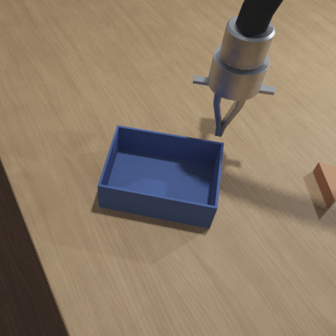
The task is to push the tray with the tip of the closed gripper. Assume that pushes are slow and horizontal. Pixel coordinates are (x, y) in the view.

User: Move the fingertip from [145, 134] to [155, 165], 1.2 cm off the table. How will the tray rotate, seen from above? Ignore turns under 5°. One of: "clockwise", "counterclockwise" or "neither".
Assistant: neither
